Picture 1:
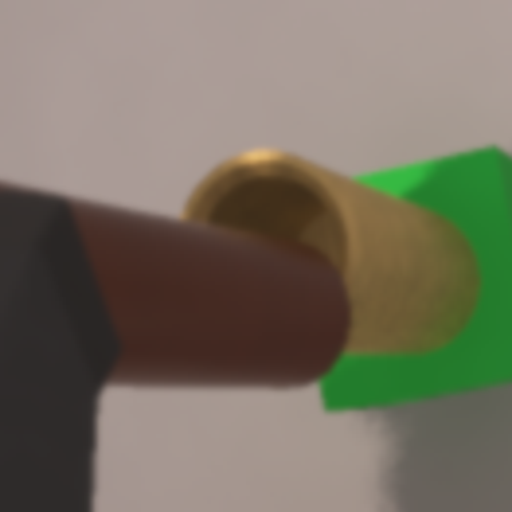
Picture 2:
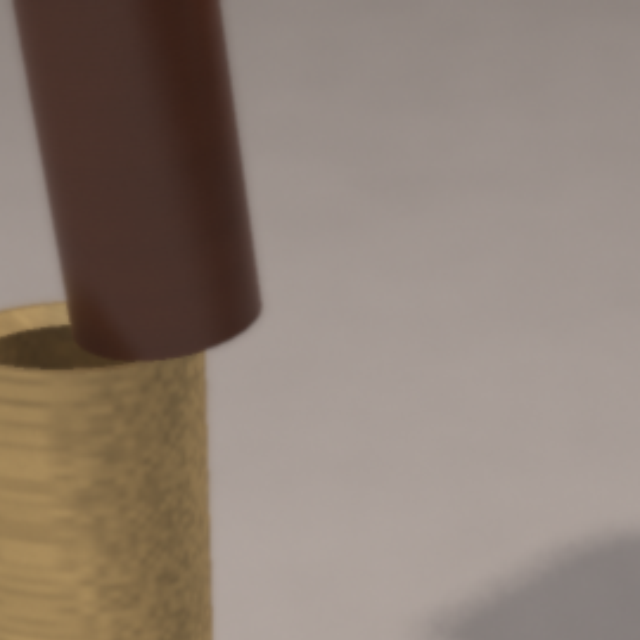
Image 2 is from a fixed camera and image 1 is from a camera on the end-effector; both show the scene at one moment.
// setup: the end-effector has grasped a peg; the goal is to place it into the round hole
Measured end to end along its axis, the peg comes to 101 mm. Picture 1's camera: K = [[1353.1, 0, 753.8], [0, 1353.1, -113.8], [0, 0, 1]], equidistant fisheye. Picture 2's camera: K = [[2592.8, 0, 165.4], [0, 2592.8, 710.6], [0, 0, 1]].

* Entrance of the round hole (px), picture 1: (263, 249)
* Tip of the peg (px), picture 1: (286, 314)
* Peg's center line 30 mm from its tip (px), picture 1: (146, 300)
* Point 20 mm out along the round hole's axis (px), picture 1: (201, 234)
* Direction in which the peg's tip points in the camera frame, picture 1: [0.23, 0.32, 0.92]
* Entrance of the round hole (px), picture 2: (74, 335)
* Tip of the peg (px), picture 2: (167, 317)
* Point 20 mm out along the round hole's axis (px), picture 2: (65, 142)
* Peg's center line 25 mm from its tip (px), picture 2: (130, 85)
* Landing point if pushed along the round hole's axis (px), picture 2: (167, 336)
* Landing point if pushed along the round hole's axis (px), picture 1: (292, 315)
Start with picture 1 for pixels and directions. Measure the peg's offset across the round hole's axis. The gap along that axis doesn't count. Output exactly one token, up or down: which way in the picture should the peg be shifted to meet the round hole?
up
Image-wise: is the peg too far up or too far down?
Too far down
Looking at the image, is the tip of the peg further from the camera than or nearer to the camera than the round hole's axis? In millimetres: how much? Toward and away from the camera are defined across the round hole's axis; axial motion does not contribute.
Nearer, 5.4 mm
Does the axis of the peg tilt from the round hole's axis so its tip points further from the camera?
No
